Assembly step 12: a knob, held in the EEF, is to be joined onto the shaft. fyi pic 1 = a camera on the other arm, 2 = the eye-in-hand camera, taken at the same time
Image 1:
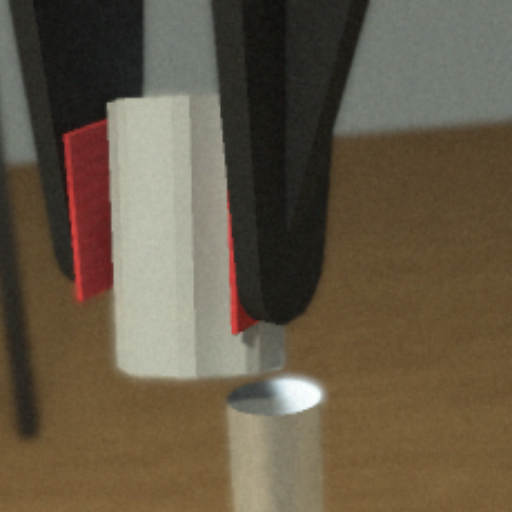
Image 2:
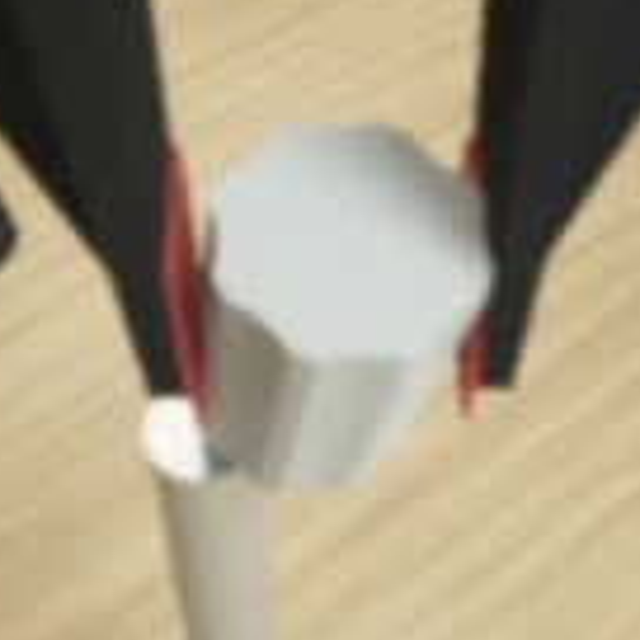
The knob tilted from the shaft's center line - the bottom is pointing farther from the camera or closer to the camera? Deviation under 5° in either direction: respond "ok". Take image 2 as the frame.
Farther
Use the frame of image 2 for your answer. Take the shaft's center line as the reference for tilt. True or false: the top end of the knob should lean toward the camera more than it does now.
False
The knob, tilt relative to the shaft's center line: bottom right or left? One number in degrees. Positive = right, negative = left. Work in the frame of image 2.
-5
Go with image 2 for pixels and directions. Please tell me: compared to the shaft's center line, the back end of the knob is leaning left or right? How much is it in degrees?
5° right
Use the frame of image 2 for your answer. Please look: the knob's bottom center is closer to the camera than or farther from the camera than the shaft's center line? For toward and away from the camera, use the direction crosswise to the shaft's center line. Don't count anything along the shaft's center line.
Farther
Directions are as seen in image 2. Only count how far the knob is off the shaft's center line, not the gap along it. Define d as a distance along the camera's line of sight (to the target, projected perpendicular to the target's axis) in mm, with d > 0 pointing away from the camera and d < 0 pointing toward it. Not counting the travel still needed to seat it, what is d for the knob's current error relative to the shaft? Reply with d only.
0.9
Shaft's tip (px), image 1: (273, 397)
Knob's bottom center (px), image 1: (200, 369)
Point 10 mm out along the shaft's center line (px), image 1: (267, 282)
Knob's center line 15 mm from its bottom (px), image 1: (196, 189)
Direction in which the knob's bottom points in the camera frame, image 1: [0.03, 0.97, 0.24]
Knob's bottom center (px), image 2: (303, 395)
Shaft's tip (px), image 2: (204, 428)
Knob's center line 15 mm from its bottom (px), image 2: (333, 296)
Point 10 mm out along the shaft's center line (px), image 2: (194, 337)
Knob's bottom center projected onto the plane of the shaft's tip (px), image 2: (303, 411)
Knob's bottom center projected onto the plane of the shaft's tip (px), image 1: (202, 389)
